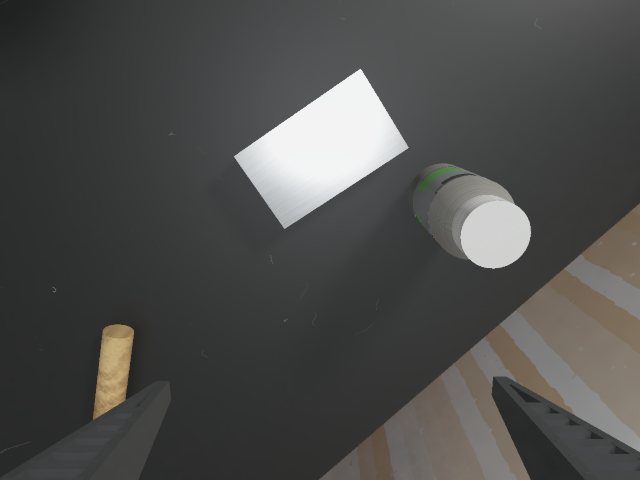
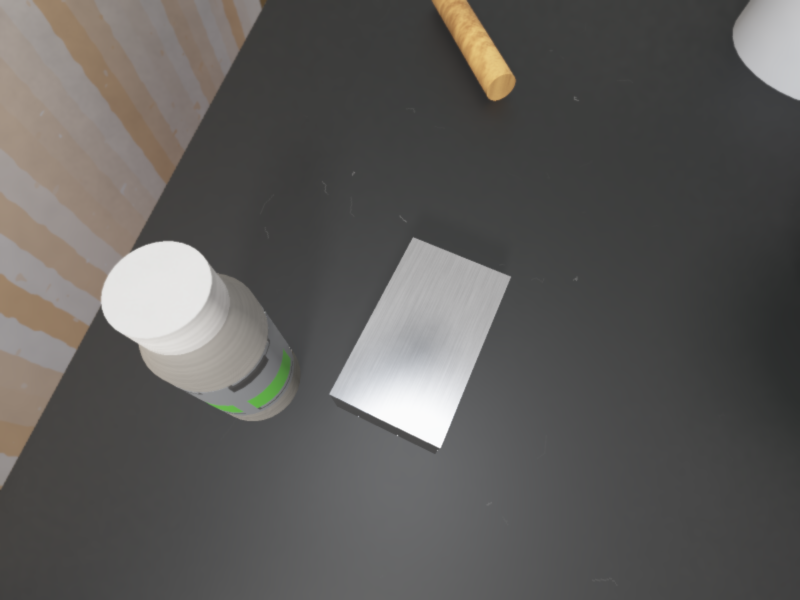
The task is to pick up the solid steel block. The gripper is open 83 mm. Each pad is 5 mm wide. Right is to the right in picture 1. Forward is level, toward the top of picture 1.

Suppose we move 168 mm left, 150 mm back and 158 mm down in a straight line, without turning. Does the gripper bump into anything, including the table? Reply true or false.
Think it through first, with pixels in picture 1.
Path of the gripper's tip: [330, 388] to [67, 460]
Height above the table: 174 mm to 16 mm
Nothing is in the way.
Answer: false
